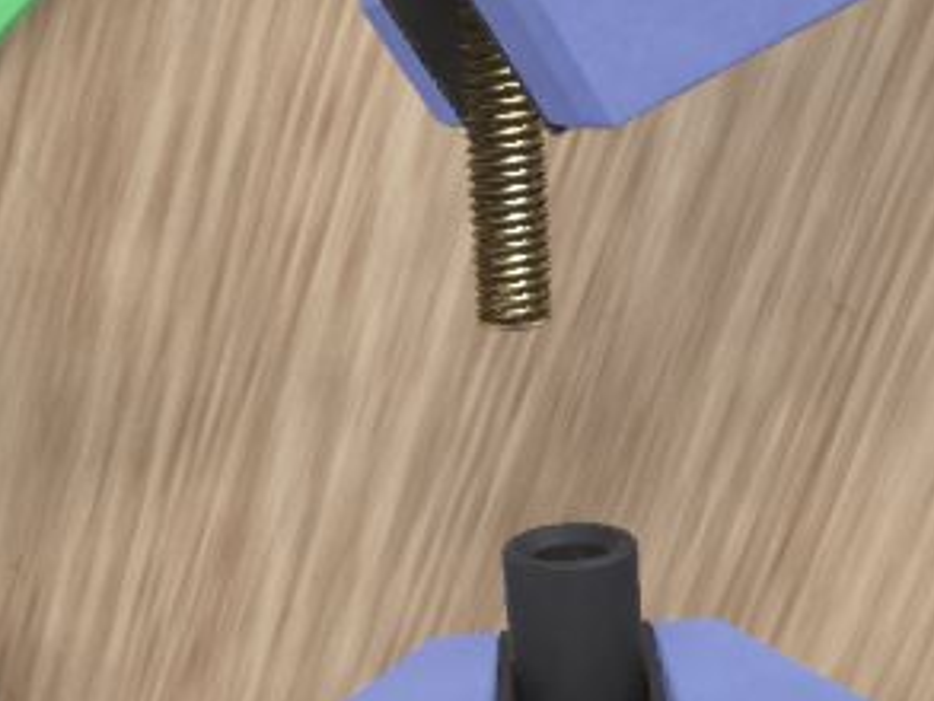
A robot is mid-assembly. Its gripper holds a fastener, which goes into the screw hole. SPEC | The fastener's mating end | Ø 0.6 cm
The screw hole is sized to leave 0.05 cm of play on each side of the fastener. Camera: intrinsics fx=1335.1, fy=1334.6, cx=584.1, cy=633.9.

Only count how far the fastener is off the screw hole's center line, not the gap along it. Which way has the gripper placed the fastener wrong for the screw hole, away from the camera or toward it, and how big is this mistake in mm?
Toward the camera, 8.7 mm.

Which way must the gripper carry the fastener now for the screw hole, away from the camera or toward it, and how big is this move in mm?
Away from the camera, 8.7 mm.

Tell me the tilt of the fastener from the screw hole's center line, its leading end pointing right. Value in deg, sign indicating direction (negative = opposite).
-1.9

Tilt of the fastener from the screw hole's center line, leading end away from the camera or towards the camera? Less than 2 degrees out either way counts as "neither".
away

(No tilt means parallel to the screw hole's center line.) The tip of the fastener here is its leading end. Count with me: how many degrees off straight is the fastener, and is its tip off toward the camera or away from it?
5.3 degrees, away from the camera.

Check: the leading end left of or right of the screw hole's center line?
left

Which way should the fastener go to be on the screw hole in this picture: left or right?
right

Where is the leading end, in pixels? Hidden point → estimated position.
x=514, y=321

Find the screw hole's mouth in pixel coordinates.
x=569, y=542

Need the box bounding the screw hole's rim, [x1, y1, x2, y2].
[529, 529, 609, 555]

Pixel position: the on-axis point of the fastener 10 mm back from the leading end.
x=507, y=182

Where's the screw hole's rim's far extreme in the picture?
x=567, y=530

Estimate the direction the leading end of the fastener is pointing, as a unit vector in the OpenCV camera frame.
[0.02, 0.88, 0.47]

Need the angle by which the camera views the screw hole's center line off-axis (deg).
71.3

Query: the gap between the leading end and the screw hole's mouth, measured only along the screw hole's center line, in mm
20.7

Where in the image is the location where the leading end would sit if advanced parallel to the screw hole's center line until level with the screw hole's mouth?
x=535, y=579

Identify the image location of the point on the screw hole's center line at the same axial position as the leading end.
x=552, y=300
